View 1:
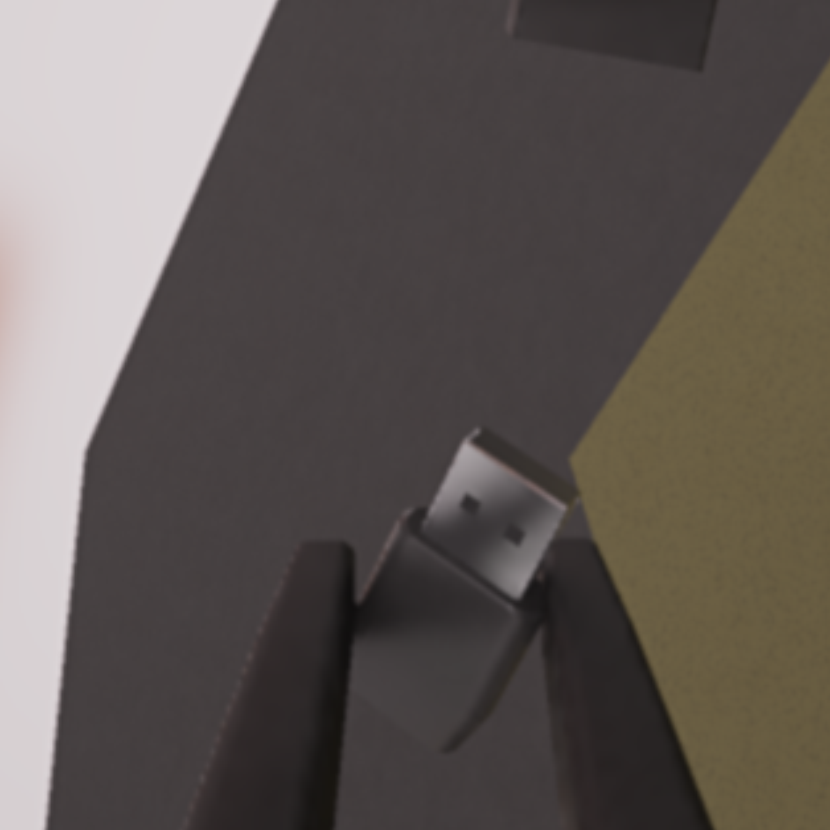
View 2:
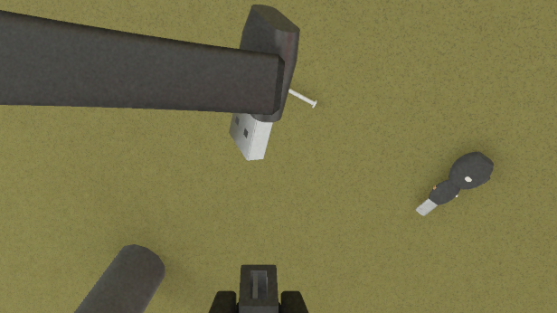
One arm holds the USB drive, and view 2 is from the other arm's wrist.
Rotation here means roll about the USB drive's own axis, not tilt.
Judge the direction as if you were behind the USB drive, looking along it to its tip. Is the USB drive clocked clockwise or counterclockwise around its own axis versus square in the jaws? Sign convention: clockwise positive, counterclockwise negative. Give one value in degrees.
-28

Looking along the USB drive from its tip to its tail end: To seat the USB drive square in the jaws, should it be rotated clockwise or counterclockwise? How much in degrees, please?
Counterclockwise, 28 deg

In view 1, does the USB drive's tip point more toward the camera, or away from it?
Toward
